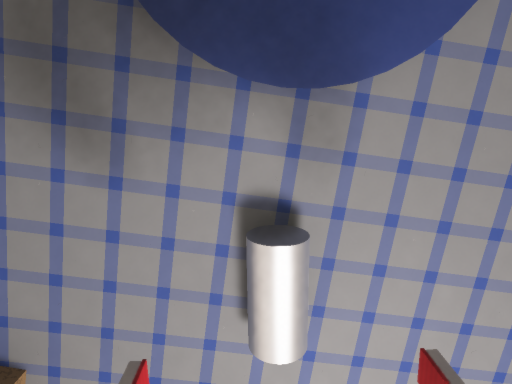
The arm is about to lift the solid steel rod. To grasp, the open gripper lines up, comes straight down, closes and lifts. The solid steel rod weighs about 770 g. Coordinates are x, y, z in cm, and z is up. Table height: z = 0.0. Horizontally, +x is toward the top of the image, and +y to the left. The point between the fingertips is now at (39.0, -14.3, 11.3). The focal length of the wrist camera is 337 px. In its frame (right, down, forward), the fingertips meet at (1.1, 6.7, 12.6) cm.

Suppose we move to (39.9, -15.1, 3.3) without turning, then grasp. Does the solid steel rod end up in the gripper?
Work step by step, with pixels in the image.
Open fingertips: (200, 261) and (368, 255)
Their height above the table: 3.3 cm
Way in: clear.
The fingers overlap it by 0.8 cm from their tips.
They meet a corner or a slope.
That's too steep for friction to hold.
Answer: No

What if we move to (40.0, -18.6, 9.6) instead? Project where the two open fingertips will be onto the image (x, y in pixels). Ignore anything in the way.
(261, 323) and (501, 314)

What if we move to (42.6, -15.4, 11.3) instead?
(171, 286) and (458, 276)

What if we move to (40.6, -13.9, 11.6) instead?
(133, 341) and (415, 330)
